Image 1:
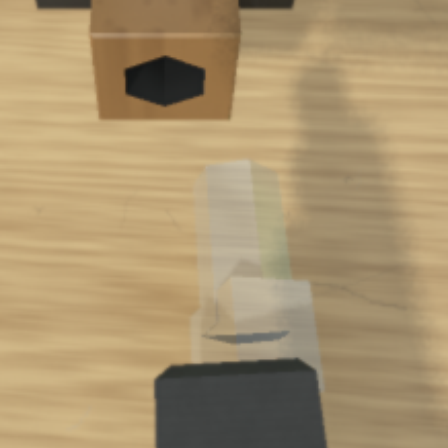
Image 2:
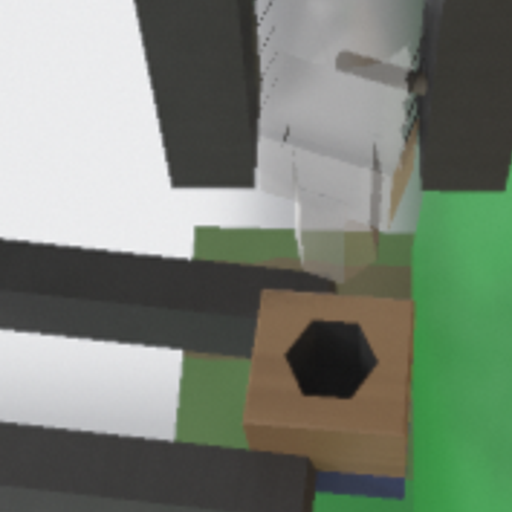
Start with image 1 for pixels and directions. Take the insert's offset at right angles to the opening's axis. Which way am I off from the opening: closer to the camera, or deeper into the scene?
Deeper into the scene.

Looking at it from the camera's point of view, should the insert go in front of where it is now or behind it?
front

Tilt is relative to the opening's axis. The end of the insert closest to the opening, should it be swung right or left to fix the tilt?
It should be swung right.

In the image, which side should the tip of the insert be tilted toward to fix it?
Right

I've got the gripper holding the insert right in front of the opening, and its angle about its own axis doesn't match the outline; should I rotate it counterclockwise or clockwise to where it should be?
Rotate it 15° counterclockwise.

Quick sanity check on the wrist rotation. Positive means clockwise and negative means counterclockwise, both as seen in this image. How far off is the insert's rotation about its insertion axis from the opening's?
15°

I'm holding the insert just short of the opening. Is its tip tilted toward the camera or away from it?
Toward the camera.

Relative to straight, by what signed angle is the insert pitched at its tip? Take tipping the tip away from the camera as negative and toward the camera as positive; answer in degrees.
+2°

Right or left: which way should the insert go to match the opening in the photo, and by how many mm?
Left, 8 mm

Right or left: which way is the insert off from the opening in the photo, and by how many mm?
Right, 8 mm
